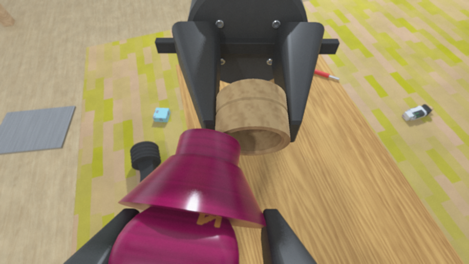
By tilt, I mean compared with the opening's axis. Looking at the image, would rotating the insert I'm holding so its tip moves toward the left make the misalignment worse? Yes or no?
No

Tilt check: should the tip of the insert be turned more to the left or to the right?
left

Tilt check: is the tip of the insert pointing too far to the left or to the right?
right

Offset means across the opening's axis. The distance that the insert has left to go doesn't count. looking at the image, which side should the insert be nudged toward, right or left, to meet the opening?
right

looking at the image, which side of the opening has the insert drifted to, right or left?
left

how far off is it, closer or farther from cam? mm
closer, 6.7 mm

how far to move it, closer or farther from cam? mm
farther, 6.7 mm

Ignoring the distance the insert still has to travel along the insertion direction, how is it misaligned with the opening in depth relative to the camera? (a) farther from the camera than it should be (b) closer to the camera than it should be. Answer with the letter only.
b
